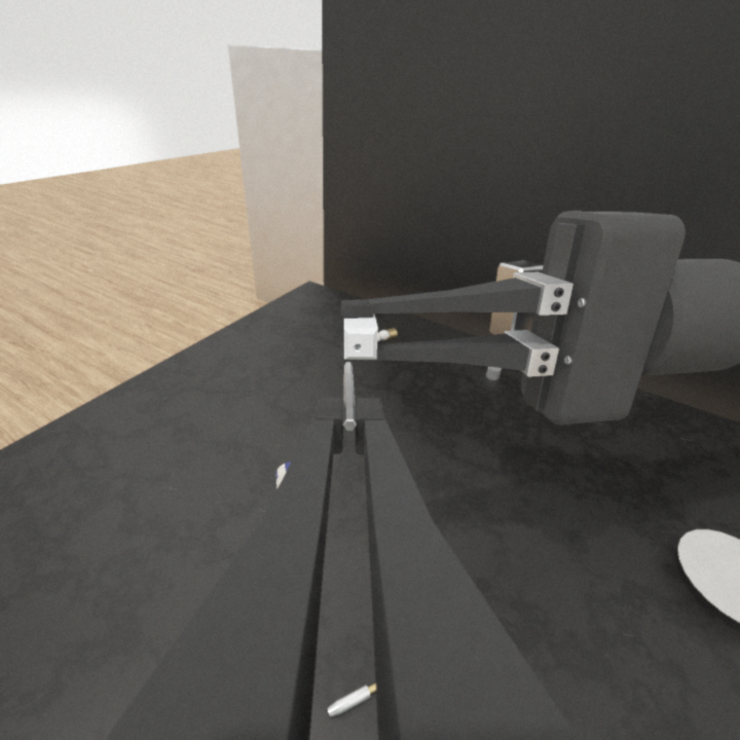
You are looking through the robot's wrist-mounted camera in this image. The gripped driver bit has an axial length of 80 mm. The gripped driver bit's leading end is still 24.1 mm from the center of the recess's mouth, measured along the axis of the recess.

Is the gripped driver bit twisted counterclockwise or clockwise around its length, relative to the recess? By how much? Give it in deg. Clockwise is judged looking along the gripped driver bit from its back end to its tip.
Hard to tell from this view: probably between 17.0° clockwise and 19.0° counterclockwise. I'd look again from closer, or from another side.
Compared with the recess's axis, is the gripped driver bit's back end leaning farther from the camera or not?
no
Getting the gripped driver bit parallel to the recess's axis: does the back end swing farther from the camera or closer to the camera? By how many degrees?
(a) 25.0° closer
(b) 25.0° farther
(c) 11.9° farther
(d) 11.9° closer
c
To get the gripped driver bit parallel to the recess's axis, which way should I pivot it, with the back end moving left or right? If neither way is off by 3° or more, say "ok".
ok
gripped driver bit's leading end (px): [348, 365]
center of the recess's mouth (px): [357, 347]
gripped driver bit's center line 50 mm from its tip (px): [348, 395]
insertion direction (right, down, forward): [-0.05, -0.40, 0.91]
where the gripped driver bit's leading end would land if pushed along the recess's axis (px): [347, 346]
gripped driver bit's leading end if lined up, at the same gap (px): [358, 366]
